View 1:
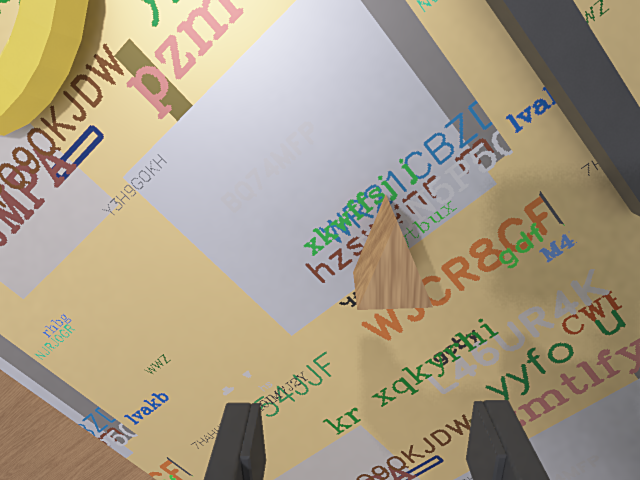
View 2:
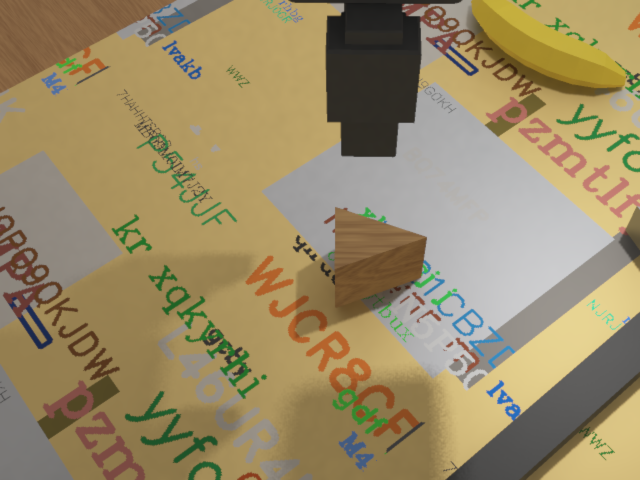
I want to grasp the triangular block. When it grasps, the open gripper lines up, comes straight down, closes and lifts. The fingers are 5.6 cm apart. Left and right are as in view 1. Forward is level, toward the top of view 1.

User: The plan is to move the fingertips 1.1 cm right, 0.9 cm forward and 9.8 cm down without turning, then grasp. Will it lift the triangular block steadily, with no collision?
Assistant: Yes

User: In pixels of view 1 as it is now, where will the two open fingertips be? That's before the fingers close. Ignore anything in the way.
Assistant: [313, 253] and [432, 251]

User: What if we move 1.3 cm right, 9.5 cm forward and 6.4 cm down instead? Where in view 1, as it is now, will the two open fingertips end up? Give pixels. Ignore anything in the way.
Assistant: [315, 57] and [488, 51]

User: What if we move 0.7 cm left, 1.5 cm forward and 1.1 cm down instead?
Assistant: [240, 363] and [438, 360]

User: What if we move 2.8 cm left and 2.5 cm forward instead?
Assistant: [150, 357] and [371, 354]

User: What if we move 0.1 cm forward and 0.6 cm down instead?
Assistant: [266, 412] and [462, 411]
